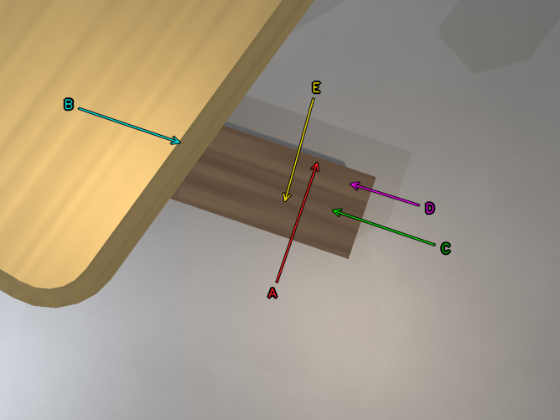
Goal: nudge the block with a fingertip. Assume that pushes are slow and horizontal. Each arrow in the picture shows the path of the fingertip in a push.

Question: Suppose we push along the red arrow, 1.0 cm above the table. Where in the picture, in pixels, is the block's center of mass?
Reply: (252, 183)

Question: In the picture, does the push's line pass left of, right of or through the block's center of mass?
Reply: Right of it

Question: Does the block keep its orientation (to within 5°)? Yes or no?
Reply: No
